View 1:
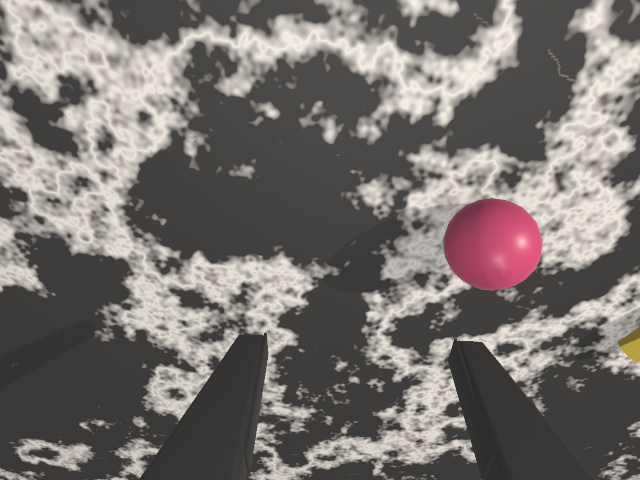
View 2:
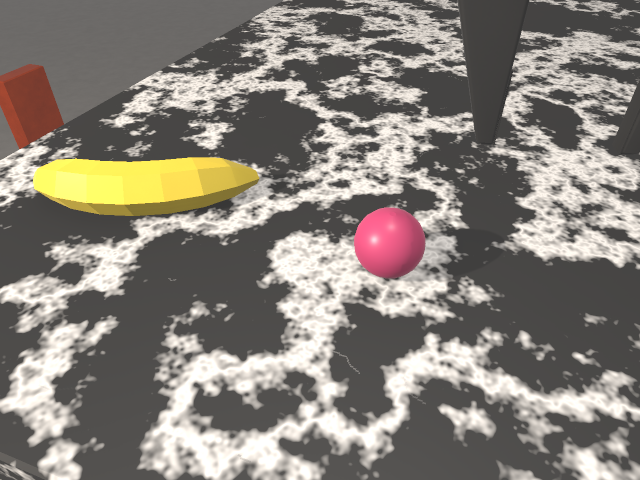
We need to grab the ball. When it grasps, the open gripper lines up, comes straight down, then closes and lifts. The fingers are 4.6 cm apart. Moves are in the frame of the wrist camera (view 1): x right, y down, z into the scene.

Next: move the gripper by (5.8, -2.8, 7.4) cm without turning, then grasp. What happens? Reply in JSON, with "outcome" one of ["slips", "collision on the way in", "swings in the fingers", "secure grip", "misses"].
{"outcome": "secure grip"}

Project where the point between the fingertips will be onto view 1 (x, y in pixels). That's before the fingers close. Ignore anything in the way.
(477, 237)

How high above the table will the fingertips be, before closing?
1.0 cm

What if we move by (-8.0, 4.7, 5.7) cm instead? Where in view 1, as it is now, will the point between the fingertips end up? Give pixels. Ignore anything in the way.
(137, 430)
